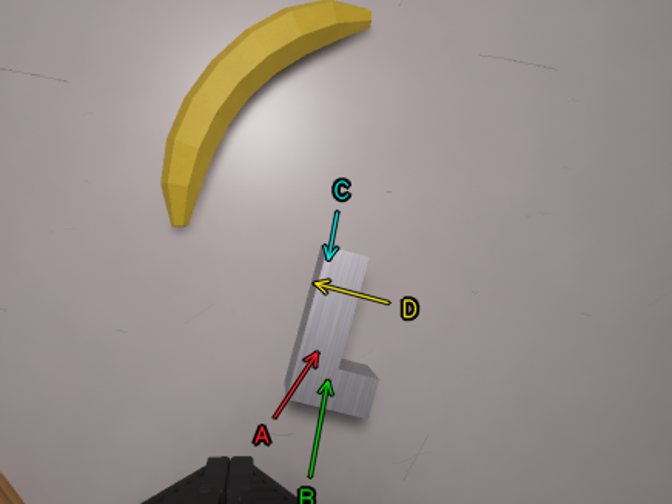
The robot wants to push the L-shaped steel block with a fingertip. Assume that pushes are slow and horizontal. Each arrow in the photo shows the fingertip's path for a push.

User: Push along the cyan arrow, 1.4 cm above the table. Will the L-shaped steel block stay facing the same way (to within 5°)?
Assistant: Yes
